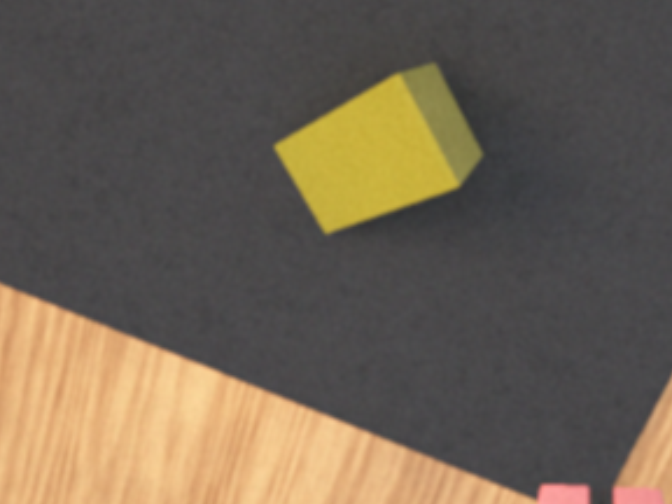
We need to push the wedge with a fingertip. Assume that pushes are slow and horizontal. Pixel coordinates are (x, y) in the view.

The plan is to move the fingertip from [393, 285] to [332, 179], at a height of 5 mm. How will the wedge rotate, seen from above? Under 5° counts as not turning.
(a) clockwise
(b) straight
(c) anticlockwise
a
